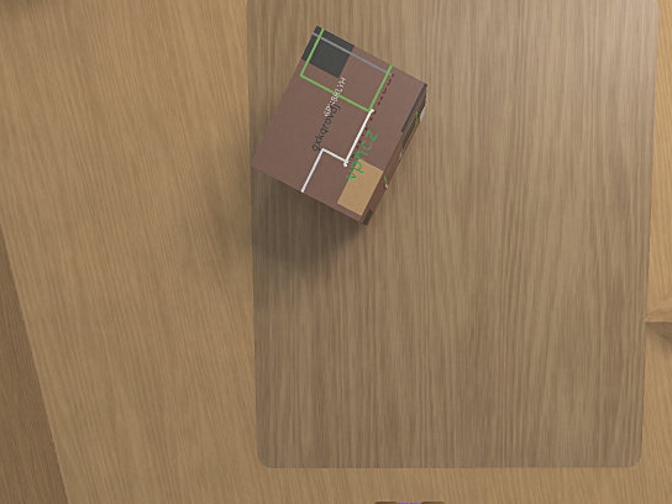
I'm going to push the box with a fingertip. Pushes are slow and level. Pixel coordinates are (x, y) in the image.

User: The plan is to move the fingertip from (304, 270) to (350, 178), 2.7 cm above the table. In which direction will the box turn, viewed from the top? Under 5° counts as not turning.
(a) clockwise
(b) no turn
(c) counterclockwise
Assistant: c
